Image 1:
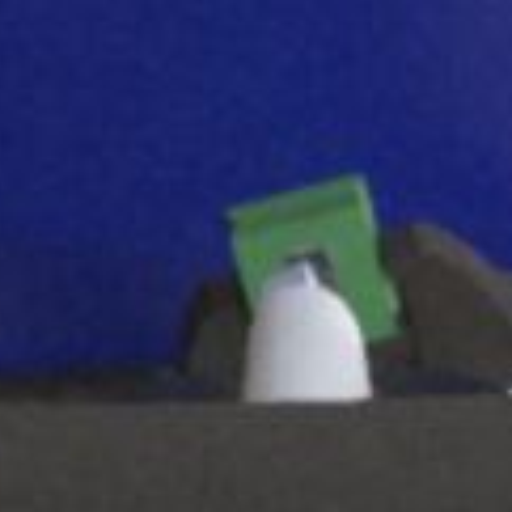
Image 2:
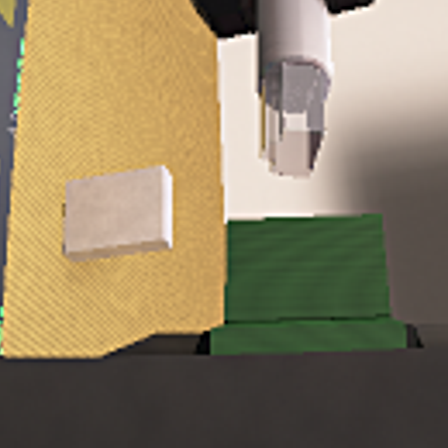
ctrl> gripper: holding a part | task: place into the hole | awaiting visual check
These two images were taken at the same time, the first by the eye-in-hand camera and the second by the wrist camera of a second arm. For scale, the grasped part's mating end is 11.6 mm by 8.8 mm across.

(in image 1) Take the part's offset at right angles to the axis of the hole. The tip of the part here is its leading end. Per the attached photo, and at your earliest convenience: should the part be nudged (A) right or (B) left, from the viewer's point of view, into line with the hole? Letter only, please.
A

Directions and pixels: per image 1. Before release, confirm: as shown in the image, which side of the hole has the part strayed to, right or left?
Left

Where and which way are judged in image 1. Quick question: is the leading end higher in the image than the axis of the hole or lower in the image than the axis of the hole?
Higher

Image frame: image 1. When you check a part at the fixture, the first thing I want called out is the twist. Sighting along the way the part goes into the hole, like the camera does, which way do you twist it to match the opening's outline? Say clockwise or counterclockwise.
clockwise

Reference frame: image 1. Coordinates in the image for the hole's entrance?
[314, 287]

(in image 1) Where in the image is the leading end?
[305, 306]

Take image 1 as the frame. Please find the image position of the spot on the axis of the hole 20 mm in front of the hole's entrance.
[316, 321]

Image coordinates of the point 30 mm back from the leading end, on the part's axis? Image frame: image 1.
[306, 377]

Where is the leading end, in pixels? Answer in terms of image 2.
[297, 154]

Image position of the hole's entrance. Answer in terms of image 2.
[305, 261]

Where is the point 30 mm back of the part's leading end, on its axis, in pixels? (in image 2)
[292, 28]

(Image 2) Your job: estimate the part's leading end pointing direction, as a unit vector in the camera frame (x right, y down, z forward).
[0.00, 0.77, -0.64]

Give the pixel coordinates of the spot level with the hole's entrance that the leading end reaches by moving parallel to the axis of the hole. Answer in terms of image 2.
[300, 274]

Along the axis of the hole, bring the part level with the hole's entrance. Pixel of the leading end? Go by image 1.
[304, 269]
